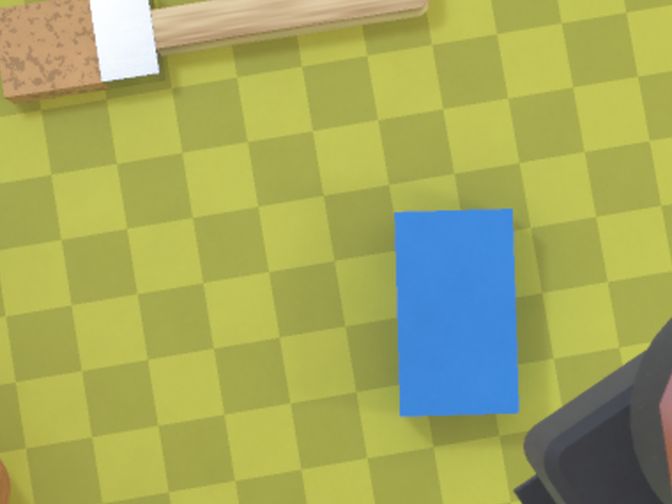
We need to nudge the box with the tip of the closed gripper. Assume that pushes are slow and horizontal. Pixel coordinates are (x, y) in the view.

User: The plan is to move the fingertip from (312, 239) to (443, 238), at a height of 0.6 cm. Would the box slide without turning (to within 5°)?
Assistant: No.
